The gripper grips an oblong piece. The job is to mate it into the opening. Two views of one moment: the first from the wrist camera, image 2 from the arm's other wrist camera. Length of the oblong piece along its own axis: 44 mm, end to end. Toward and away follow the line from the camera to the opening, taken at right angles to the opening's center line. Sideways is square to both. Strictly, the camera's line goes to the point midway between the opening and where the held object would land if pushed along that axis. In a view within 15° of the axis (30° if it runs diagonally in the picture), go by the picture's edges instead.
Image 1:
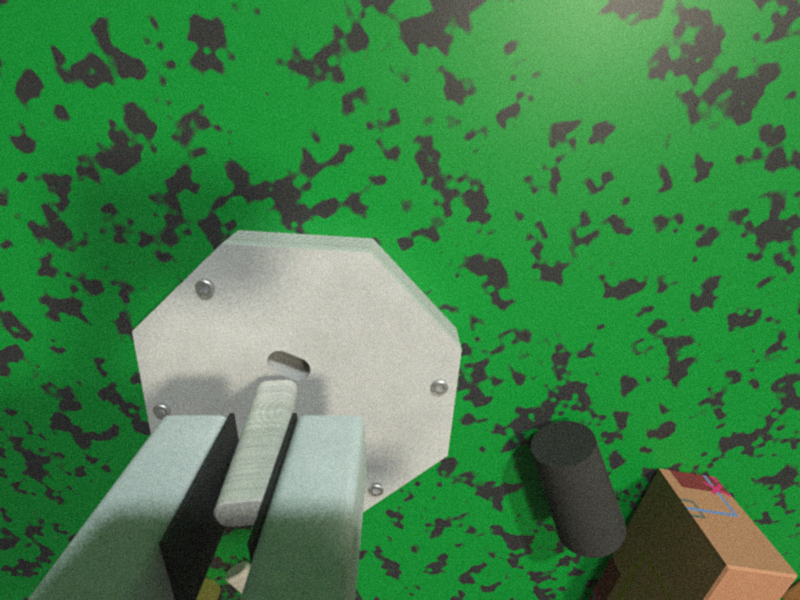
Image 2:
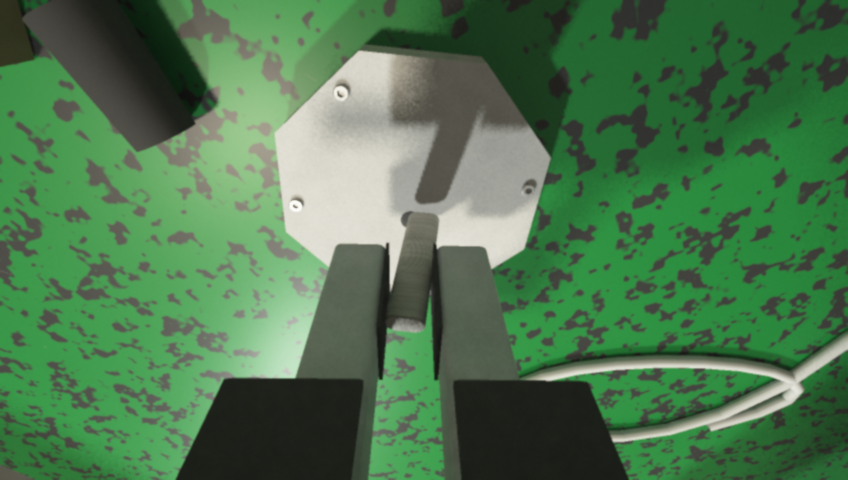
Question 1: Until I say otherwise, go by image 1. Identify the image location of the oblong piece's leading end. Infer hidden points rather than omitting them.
x=277, y=389

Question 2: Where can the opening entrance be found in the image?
x=288, y=365

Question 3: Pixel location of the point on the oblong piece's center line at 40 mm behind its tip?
x=249, y=496

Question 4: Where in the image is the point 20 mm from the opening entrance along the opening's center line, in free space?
x=269, y=412

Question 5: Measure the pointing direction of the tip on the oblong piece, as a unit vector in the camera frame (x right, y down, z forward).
[-0.12, -0.30, 0.95]

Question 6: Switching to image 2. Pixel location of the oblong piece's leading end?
x=424, y=218

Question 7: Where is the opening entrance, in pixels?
x=416, y=222

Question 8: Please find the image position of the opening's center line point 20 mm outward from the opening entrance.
x=416, y=256

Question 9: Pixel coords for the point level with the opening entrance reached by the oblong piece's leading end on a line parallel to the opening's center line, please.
x=423, y=212

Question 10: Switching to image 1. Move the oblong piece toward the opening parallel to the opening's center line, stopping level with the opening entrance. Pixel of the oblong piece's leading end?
x=281, y=379

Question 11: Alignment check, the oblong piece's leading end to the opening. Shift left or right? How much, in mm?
right, 0.3 mm

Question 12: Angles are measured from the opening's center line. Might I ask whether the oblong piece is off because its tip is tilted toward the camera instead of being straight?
No

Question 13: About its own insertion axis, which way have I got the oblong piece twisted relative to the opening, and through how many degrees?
Counterclockwise, through 26 degrees.

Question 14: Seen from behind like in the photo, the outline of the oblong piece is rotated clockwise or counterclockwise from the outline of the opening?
counterclockwise

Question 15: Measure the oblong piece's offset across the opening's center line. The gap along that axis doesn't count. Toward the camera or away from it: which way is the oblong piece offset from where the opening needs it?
Away

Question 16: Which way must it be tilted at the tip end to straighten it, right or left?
right

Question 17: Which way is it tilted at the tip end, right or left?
left

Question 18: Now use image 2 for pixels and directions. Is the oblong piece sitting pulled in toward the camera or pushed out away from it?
Pulled in toward the camera, 4.2 mm.

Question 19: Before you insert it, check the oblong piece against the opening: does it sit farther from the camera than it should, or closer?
Closer
